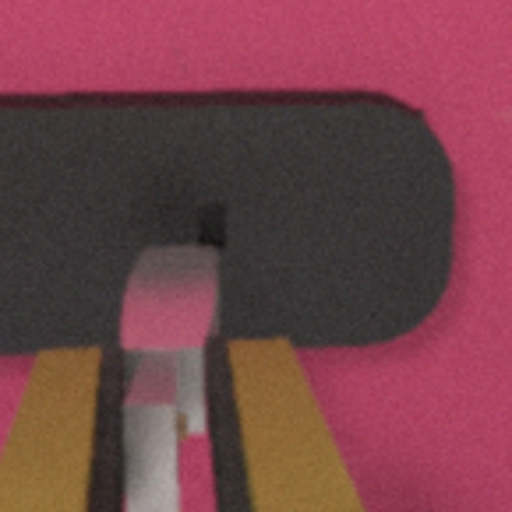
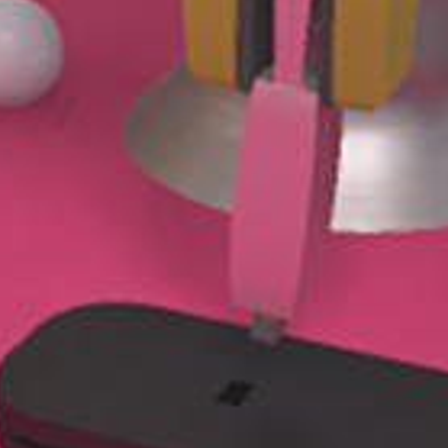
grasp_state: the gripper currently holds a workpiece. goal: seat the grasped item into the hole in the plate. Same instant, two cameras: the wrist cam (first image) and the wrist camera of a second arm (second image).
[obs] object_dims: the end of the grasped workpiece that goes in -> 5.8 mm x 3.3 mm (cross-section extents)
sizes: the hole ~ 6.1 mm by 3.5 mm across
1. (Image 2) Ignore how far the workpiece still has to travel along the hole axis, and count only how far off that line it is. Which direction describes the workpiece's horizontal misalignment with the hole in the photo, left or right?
Right
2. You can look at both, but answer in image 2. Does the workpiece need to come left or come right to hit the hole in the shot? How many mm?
Left, 4.4 mm
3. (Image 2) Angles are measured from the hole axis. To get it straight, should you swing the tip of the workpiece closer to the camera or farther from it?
closer
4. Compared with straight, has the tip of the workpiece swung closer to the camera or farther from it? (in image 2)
farther
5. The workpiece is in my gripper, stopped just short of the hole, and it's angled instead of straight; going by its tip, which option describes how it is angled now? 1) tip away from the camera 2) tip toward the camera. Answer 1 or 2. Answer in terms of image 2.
1
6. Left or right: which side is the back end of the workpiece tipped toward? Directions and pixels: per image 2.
Right
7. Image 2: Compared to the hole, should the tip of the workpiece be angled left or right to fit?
Right.
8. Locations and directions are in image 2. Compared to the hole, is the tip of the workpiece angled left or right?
Left.
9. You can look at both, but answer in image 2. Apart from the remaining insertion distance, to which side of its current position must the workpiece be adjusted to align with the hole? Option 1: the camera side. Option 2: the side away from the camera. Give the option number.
1
